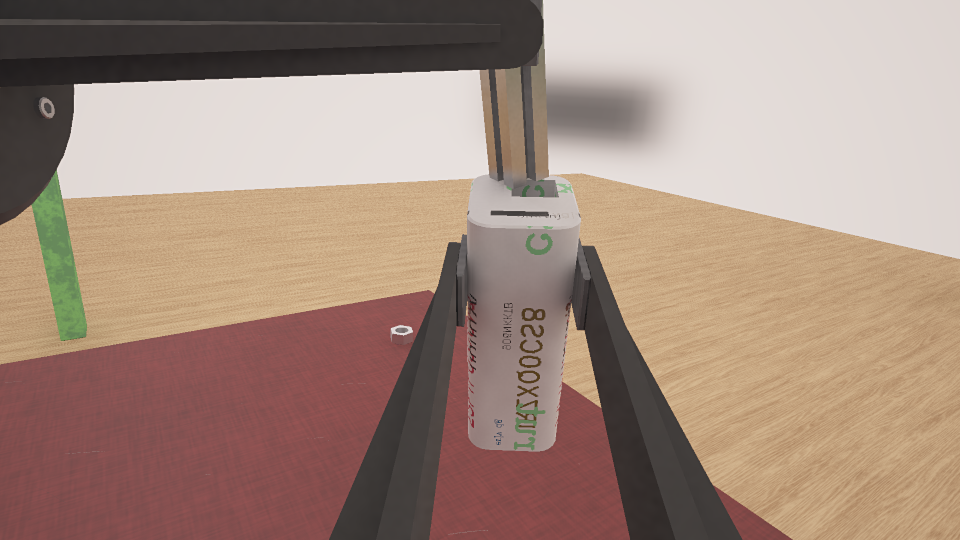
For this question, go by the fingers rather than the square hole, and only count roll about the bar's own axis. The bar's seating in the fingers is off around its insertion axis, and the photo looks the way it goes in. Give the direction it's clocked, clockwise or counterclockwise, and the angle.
counterclockwise, 28°
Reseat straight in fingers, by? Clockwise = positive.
+28°
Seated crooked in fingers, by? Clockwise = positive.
-28°
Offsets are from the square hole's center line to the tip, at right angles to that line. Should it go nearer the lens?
Yes
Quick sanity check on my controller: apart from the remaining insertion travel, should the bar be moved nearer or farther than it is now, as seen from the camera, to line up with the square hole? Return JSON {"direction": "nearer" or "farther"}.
{"direction": "nearer"}
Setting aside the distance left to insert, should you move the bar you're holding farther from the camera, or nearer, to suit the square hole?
Nearer
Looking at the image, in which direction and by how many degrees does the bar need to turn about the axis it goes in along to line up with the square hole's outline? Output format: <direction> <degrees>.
clockwise 34
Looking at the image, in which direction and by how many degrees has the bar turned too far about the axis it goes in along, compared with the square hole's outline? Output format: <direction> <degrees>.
counterclockwise 34
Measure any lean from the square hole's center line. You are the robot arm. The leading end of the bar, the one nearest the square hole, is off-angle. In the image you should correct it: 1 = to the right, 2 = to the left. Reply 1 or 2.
2
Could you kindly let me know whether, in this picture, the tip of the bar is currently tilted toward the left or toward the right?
The tip is tilted toward the right.
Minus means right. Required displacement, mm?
-3.7 mm
